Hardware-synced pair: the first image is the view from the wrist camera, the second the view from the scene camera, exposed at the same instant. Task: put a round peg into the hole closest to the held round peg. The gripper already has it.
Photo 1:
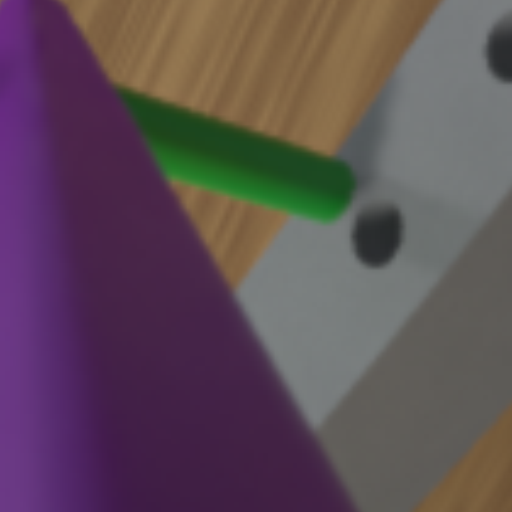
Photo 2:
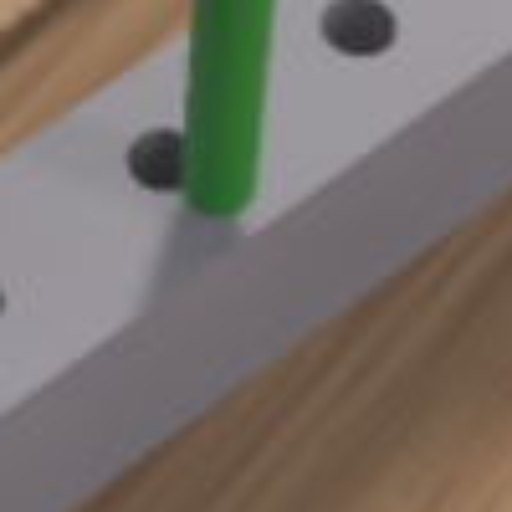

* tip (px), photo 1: (330, 190)
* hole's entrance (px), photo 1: (377, 232)
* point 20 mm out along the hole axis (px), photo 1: (236, 209)
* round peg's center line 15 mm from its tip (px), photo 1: (231, 160)
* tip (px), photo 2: (218, 185)
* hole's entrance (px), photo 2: (165, 160)
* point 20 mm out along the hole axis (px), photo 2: (185, 27)
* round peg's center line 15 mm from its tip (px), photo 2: (225, 95)
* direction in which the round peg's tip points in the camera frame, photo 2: [0.07, 0.43, 0.90]
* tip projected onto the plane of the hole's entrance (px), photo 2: (215, 202)
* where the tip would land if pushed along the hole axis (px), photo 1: (347, 194)
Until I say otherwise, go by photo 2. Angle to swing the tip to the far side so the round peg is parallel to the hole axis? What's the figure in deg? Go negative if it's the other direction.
-4
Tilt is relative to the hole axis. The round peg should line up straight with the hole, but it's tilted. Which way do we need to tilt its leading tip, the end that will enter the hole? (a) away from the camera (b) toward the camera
b
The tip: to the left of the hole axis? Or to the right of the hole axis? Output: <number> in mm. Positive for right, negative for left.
5.2
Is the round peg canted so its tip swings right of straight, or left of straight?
Right
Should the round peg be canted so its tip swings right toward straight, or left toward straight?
Left
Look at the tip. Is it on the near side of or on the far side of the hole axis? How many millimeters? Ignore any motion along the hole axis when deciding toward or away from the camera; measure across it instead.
4.0 mm to the near side
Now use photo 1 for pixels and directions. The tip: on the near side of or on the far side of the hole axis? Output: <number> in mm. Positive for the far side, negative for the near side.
5.5
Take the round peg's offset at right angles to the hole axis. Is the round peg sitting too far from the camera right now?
Yes
